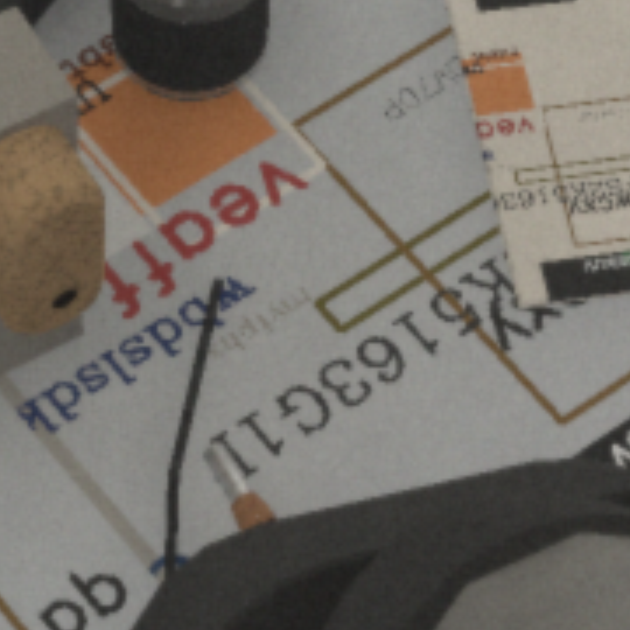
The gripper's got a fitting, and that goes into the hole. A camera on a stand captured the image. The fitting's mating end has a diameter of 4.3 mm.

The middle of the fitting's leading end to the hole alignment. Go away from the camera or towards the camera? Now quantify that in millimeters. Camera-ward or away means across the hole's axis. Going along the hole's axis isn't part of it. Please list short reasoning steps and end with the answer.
Tip at (213, 450), hole at (65, 298)
Gap along the axis ≈ 23.1 mm
Pushed straight in, it lands at (145, 351)
Its miss has a component of 88.5 px away from the camera
Scale that way ≈ 2.68 px/mm
Offset = 88.5 / 2.68 = 33.0 mm
=> Towards, 33.0 mm
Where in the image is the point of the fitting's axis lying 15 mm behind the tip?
(253, 516)
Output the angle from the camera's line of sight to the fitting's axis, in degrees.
60 degrees
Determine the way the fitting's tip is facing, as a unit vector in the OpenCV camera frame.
[-0.48, -0.70, 0.54]
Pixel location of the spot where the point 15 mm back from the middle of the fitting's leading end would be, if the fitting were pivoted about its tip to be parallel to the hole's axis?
(258, 517)
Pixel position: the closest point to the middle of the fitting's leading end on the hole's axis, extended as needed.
(134, 402)
